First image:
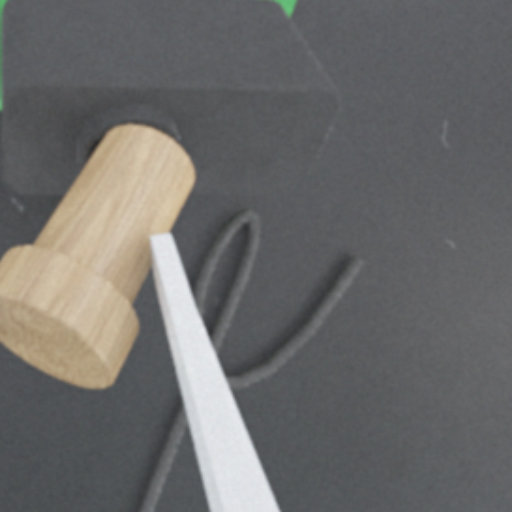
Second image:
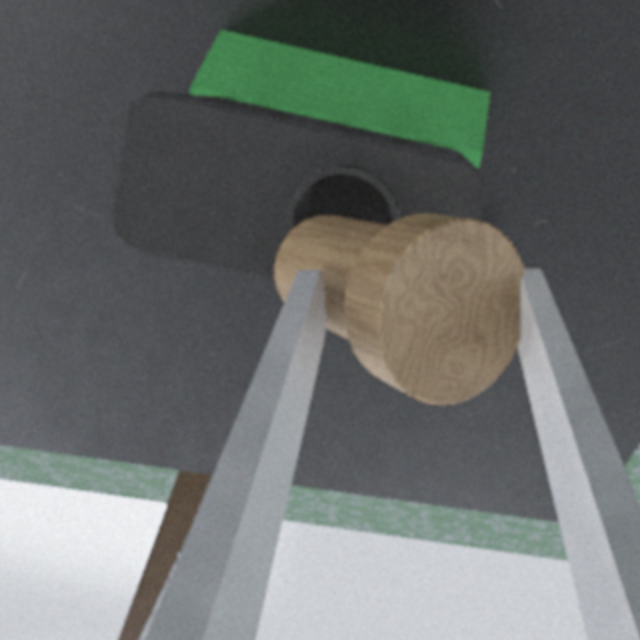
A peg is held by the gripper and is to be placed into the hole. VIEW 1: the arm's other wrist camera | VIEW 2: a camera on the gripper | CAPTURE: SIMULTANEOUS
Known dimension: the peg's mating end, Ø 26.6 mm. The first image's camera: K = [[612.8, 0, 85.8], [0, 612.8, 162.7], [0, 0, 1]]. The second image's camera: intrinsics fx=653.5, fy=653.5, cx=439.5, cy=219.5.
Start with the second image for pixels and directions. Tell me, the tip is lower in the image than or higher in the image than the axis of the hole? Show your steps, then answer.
Tip at x=321, y=266, hole at x=342, y=223
Gap along the axis ≈ 9.6 mm
Pushed straight in, it lands at x=326, y=258
Its miss has a component of 34.2 px toward the bottom of the picture
Scale that way ≈ 3.64 px/mm
Offset = 34.2 / 3.64 = 9.4 mm
Answer: lower
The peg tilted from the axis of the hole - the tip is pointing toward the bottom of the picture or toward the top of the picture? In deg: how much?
down, 3 degrees
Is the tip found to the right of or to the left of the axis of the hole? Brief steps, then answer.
Tip at x=321, y=266, hole at x=342, y=223
Gap along the axis ≈ 9.6 mm
Pushed straight in, it lands at x=326, y=258
Its miss has a component of 17.0 px left
Scale that way ≈ 3.72 px/mm
Offset = 17.0 / 3.72 = 4.6 mm
Answer: left
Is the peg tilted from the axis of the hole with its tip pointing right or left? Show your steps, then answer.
Tip at x=321, y=266
50 mm back along its center line: x=433, y=303
If it were straight, that would be at x=280, y=330
The difference has a component of 148.7 px right
At about 5.34 px/mm, that's 148.7 / 5.34 = 27.8 mm
Its back end leans asin(27.8 / 50) = 34° that way, so its tip points left
Answer: left
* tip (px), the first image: x=150, y=157
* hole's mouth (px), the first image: x=130, y=160
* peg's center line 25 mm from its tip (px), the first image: x=109, y=226
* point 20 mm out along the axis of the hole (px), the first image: x=142, y=211
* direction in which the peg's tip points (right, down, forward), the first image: [0.46, -0.69, 0.56]
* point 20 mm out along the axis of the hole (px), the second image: x=333, y=238
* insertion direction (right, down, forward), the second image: [-0.03, -0.16, 0.99]
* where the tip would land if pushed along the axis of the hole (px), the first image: x=144, y=134
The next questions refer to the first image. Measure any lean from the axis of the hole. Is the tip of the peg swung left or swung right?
It's swung right.
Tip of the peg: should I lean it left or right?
Left.
